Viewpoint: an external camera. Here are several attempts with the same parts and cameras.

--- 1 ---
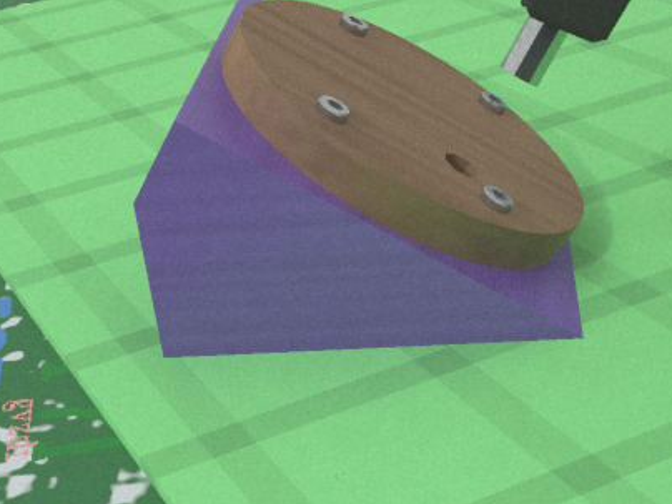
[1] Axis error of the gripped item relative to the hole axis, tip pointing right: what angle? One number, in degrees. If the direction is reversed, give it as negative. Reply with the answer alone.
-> 3
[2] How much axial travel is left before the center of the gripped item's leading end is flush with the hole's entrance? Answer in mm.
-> 18.6 mm

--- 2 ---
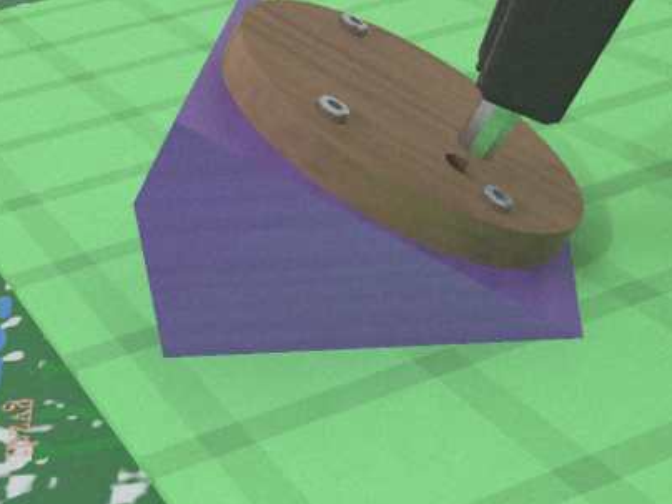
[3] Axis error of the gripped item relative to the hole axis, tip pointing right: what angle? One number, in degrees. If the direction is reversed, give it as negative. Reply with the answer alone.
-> 0
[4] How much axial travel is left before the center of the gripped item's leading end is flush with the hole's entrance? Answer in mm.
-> 3.8 mm

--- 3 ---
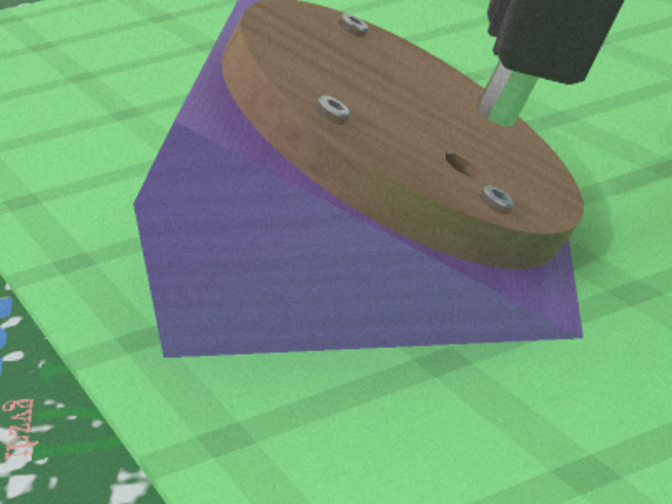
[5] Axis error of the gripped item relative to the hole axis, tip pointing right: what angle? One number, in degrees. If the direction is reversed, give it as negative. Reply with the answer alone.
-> 5
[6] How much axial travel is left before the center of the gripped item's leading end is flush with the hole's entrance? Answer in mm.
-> 11.6 mm

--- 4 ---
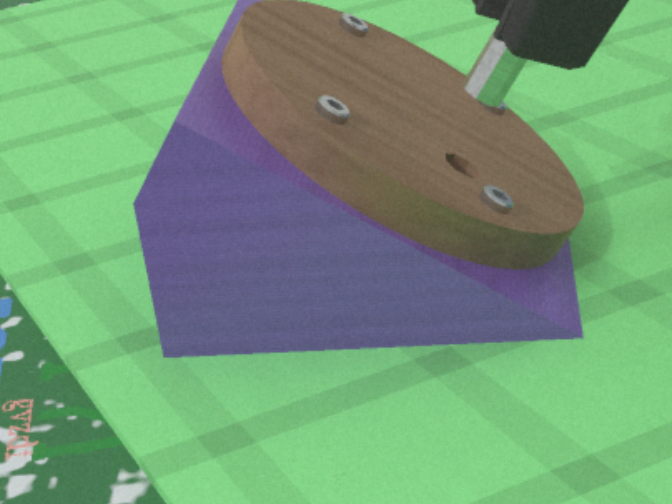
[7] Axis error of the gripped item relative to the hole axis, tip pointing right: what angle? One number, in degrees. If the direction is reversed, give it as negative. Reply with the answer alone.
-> 1
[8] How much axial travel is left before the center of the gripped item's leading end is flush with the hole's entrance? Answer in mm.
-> 13.0 mm

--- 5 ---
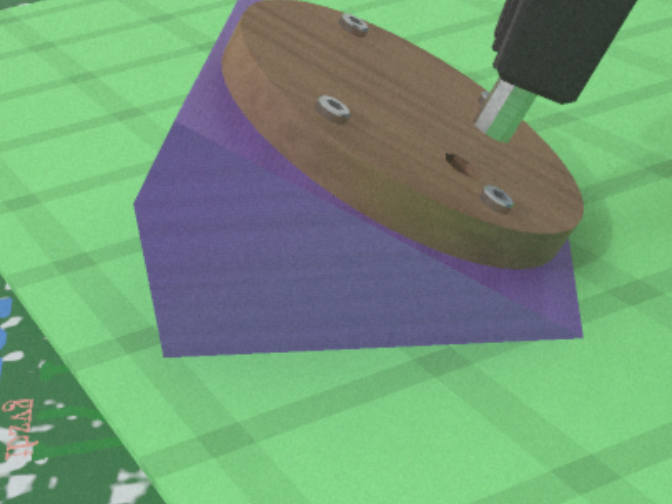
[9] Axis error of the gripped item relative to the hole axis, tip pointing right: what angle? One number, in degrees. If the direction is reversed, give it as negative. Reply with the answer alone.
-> 1
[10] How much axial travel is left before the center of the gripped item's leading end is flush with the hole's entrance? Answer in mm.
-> 6.7 mm

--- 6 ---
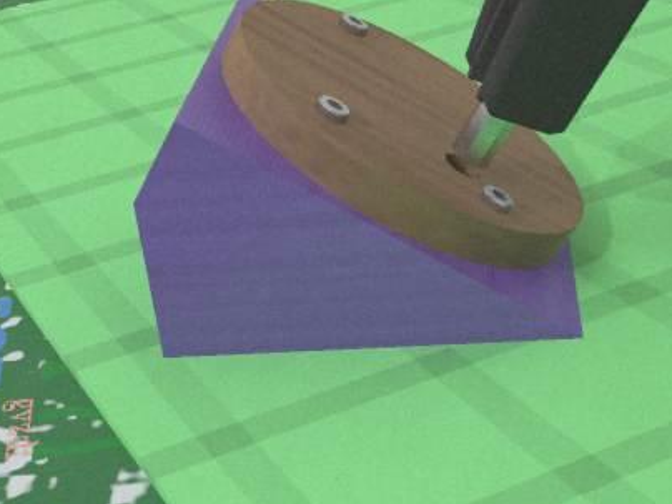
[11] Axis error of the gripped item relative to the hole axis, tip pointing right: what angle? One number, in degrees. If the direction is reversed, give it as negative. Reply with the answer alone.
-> 0
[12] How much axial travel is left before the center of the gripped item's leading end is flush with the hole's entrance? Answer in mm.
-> 2.3 mm

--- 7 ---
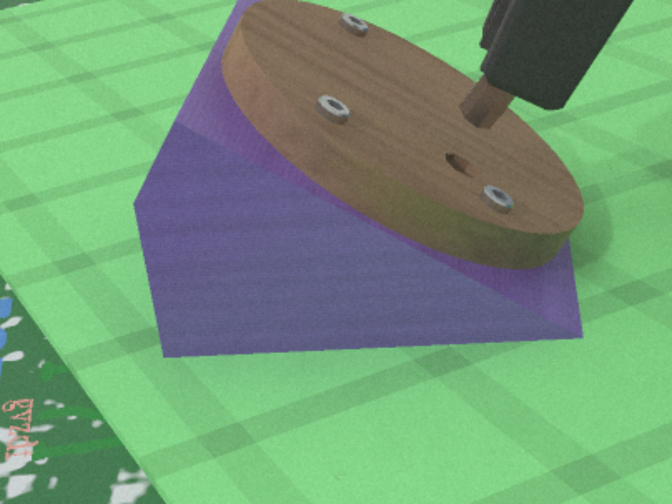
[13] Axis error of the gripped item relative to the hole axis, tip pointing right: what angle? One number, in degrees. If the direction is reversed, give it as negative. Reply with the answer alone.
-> -5
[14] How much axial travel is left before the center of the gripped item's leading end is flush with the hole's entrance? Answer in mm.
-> 6.6 mm

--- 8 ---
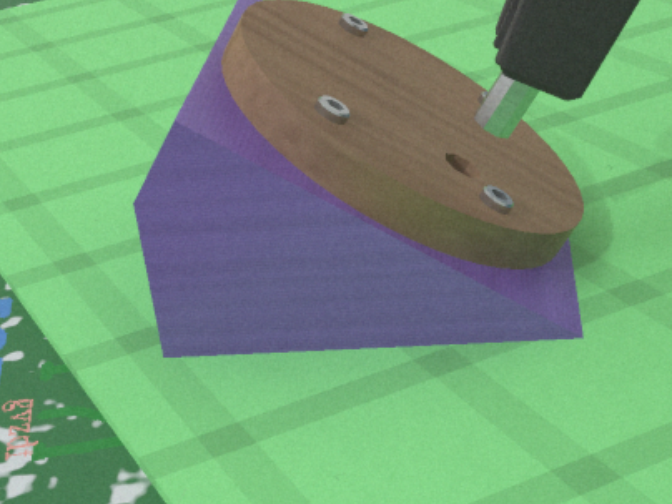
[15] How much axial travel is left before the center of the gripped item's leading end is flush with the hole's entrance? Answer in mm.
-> 9.5 mm
